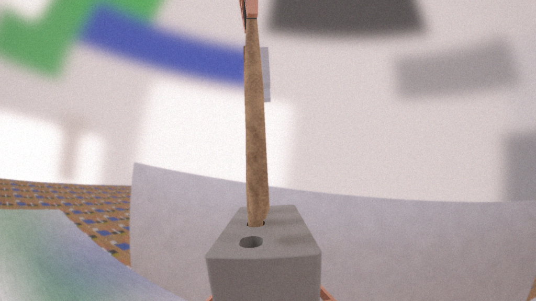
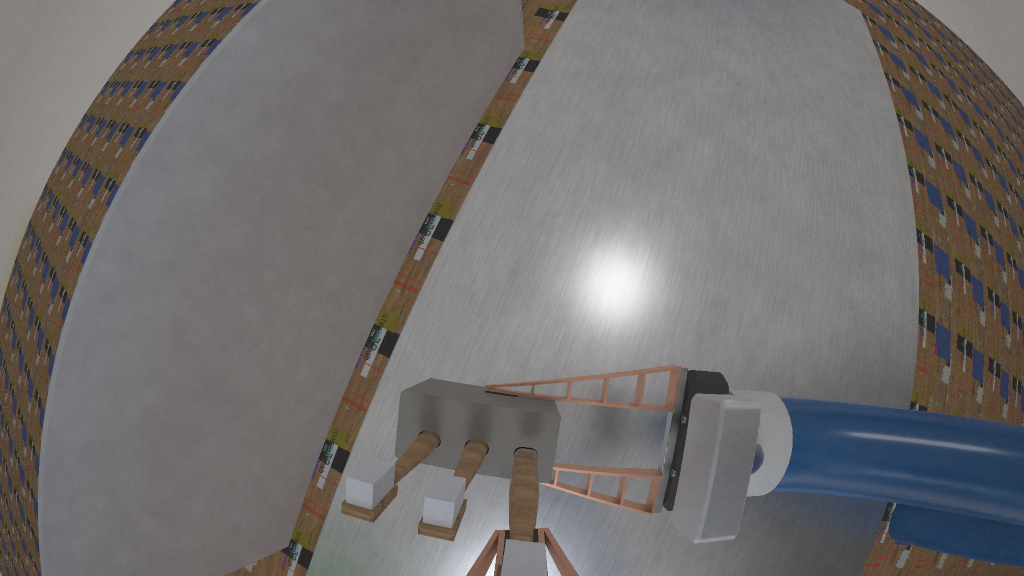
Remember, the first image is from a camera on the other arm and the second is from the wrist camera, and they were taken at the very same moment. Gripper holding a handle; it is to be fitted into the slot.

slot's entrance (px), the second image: [525, 455]
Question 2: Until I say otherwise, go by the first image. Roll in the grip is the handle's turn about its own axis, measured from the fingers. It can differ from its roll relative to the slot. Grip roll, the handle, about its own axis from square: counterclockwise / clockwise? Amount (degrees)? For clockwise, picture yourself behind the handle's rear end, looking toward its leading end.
clockwise, 11°
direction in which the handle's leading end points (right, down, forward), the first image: [0.05, 1.00, -0.07]
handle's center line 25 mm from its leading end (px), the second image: [525, 470]
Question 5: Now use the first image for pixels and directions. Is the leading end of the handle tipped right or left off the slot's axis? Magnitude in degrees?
0°
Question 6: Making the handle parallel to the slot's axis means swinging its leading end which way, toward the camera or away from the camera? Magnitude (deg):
0°
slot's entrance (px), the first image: [251, 241]
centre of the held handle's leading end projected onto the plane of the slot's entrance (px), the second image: [526, 447]
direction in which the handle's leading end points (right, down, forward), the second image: [0.05, 0.11, 0.99]
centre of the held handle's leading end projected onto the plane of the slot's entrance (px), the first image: [261, 241]
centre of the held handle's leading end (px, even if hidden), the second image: [526, 453]
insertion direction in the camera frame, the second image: [0.05, 0.11, 0.99]
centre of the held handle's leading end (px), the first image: [260, 217]
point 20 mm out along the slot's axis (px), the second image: [524, 468]
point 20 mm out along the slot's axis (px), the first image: [247, 190]
